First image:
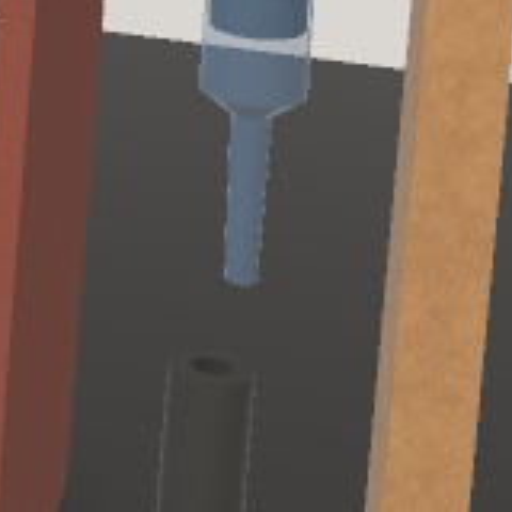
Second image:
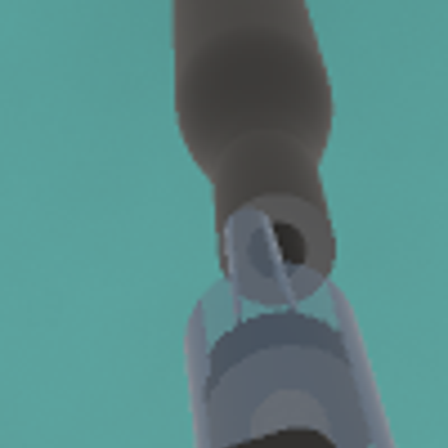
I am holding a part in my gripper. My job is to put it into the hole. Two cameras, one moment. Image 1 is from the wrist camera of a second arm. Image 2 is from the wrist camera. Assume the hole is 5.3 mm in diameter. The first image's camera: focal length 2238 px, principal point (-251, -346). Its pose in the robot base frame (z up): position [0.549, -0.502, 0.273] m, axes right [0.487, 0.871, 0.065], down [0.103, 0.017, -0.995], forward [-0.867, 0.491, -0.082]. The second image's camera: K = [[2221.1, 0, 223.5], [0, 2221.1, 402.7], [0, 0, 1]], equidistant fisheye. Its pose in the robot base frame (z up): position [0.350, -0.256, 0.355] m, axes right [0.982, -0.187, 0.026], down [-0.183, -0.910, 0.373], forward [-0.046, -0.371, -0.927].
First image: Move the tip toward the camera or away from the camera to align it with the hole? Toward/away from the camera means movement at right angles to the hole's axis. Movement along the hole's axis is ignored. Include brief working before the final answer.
The first image: tip at (240, 279), hole at (211, 366)
The second image: tip at (248, 231), hole at (277, 250)
Let g be the gap along the axis, d the offset away from the first image's camera, and s the offset to the right in the first image
s ≈ 2.5 mm
In the first image it looks 10.7 mm out along the axis: 0.93 g + 0.36 d = 10.7
In the second image it looks -2.1 mm across the axis (right is positive): -0.75 d + 0.66 s = -2.1
Solving: g = 9.6 mm, d = 5.0 mm
So: Toward
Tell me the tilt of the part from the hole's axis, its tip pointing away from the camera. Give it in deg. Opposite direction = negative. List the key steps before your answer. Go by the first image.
Tip at (240, 279)
30 mm back along its center line: (256, 44)
If it were straight, that would be at (260, 41)
The difference has a component of 3.1 px toward the camera
At about 1.91 px/mm, that's 3.1 / 1.91 = 1.6 mm
Its rear end leans asin(1.6 / 30) = 3° that way, so its tip points away from the camera
So: +3
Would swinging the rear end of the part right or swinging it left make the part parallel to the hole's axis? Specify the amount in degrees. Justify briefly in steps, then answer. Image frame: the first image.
Tip at (240, 279)
30 mm back along its center line: (256, 44)
If it were straight, that would be at (260, 41)
The difference has a component of 4.6 px left
At about 8.43 px/mm, that's 4.6 / 8.43 = 0.5 mm
Its rear end leans asin(0.5 / 30) = 1° that way, so its tip points right
So: Right, 1 deg
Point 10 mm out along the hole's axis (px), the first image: (218, 286)
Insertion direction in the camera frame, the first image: [-0.07, 0.99, 0.08]
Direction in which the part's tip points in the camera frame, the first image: [-0.03, 0.99, 0.13]
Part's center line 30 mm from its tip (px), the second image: (278, 375)
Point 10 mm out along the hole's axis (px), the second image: (282, 287)
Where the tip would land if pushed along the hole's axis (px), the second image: (244, 198)
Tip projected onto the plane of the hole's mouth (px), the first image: (234, 354)
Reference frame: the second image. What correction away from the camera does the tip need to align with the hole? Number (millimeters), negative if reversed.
+5.2
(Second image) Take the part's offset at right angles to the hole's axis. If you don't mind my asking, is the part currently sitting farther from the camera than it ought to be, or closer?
closer
